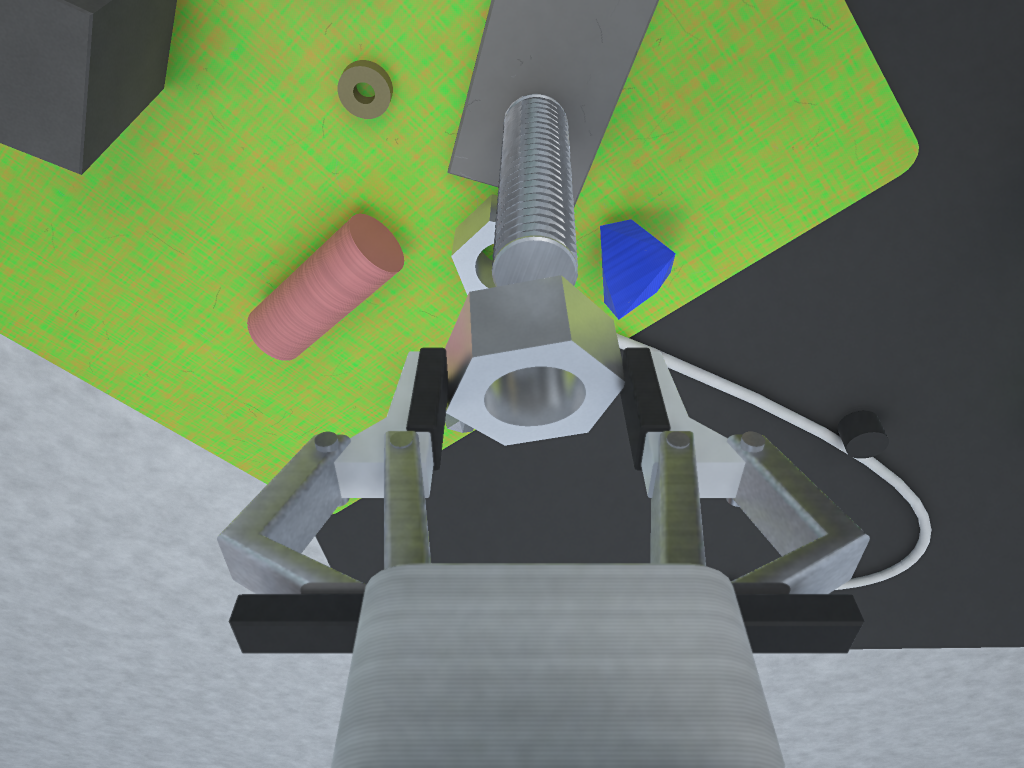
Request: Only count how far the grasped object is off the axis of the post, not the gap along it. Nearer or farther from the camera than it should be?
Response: farther

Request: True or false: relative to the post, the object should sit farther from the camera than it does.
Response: False

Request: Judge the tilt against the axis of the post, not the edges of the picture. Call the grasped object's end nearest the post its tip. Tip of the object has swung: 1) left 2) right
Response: 1

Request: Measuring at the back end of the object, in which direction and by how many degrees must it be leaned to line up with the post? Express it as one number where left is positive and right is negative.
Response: +5.5°

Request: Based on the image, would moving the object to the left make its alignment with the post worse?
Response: Yes

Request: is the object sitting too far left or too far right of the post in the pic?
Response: too far left

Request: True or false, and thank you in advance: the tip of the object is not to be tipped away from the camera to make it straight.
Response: False
